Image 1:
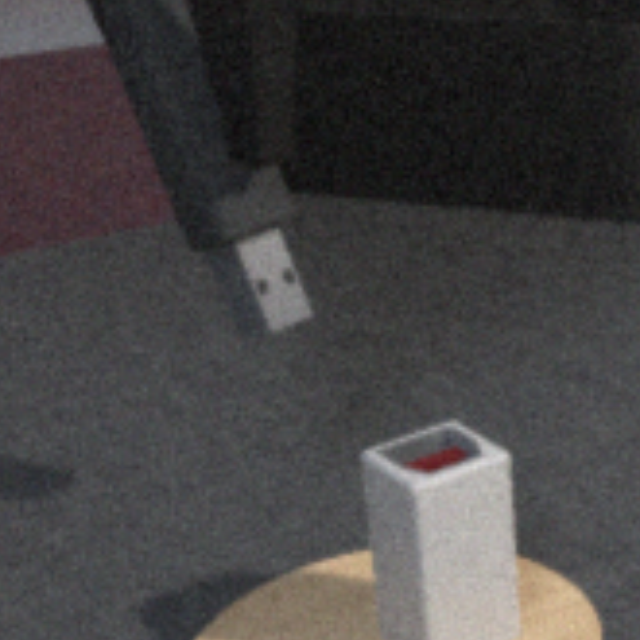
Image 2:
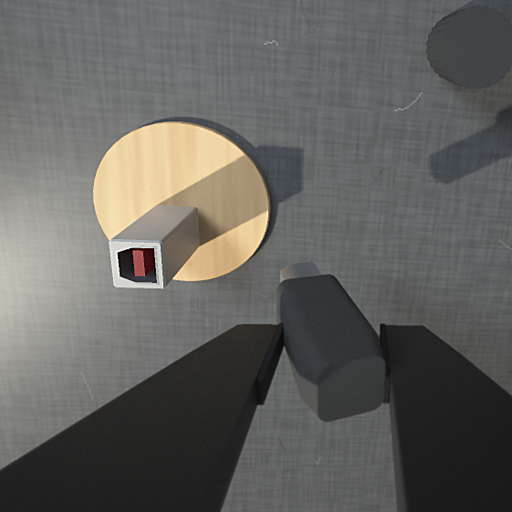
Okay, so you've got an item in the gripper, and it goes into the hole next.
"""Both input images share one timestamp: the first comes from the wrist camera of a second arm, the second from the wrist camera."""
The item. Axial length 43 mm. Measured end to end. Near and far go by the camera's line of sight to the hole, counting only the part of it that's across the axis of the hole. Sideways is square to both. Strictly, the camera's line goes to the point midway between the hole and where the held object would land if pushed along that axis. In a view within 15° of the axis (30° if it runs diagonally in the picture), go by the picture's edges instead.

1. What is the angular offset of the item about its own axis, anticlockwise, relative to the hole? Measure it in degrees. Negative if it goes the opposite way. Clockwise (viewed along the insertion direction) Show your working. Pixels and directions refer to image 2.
Across its tip, its midline runs from [280, 281] to [312, 277]
Matched to the hole, that would run from [280, 281] to [312, 278]
So it's rolled about 1° anticlockwise
Answer: 1
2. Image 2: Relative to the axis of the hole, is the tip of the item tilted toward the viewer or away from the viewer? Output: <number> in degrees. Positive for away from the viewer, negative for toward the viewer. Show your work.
Tip at [296, 279]
30 mm back along its center line: [329, 344]
If it were straight, that would be at [270, 371]
The difference has a component of 44.6 px toward the viewer
At about 5.47 px/mm, that's 44.6 / 5.47 = 8.2 mm
Its back end leans asin(8.2 / 30) = 16° that way, so its tip points away from the viewer
Answer: 16
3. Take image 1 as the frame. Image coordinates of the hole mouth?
[434, 451]
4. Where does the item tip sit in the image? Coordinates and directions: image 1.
[281, 326]
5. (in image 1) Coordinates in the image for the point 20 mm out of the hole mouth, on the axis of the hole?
[419, 275]
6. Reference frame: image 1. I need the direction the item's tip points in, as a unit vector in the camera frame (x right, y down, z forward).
[0.31, 0.93, 0.20]
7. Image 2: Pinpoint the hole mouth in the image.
[137, 265]
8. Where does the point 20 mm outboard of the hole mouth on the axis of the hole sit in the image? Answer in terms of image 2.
[84, 316]
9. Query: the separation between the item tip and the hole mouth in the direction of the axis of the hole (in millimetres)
3.6
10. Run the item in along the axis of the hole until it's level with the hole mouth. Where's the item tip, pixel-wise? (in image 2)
[298, 271]
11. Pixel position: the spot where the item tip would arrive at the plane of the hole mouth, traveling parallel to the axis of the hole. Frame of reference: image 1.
[284, 354]
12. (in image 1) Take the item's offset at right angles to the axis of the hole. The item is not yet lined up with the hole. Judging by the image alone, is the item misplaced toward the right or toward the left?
Toward the left
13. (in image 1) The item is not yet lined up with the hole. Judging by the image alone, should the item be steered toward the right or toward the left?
Toward the right
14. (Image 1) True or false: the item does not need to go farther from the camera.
True
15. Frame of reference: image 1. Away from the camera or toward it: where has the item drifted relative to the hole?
Away from it
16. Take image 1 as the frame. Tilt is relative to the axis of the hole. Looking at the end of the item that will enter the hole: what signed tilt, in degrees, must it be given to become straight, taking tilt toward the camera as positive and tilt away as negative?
-13°
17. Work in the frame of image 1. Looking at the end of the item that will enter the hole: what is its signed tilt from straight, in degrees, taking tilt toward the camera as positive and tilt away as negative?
13°
